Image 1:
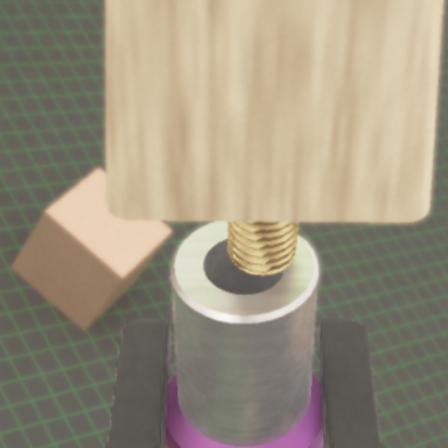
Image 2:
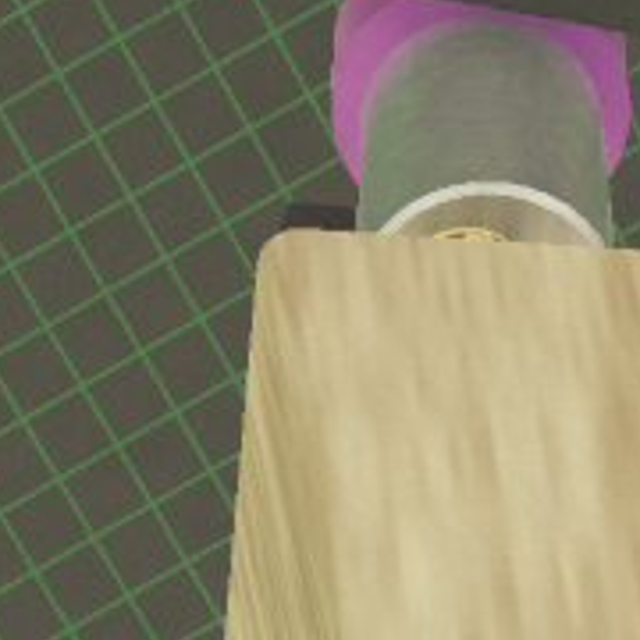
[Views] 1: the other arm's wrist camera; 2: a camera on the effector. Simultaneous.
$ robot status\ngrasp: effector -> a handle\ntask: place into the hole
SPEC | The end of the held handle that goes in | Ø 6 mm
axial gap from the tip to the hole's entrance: 0.4 mm
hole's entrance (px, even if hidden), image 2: [487, 303]
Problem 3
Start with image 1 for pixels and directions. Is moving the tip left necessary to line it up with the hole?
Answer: yes
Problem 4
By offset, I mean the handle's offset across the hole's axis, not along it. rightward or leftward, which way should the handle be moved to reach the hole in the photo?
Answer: leftward
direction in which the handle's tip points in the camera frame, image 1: [-0.01, 0.59, 0.81]
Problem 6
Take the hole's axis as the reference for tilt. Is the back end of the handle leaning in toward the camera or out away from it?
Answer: toward
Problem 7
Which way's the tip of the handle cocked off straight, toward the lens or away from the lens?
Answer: Away
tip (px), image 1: [262, 250]
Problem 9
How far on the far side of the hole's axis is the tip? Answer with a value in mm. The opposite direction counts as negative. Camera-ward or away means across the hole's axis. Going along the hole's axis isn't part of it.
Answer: +1.3
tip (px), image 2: [464, 277]
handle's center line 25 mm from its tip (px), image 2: [522, 588]
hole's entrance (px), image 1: [244, 264]
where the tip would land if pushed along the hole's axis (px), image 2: [464, 273]
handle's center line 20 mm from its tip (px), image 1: [267, 69]
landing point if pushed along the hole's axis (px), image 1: [262, 254]
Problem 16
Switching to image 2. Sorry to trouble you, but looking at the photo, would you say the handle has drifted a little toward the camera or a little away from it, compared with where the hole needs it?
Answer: toward
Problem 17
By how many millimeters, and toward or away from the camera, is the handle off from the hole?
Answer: 1.7 mm toward the camera.
